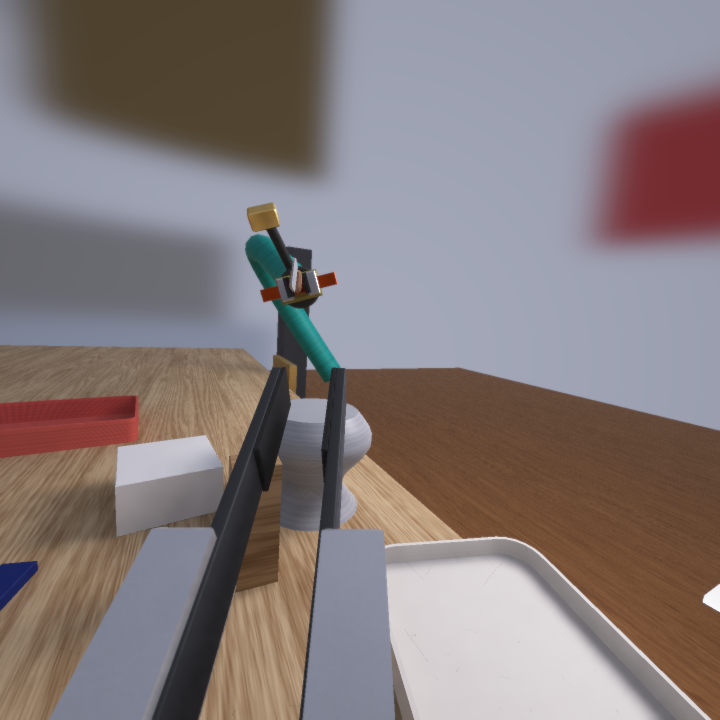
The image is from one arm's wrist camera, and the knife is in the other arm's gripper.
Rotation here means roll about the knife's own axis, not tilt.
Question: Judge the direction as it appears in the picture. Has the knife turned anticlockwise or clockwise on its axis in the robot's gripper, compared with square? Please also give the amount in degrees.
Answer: clockwise, 22°
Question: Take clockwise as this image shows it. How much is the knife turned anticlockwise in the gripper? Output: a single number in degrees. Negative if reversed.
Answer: -22
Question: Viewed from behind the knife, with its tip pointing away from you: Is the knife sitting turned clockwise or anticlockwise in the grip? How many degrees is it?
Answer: anticlockwise, 22°
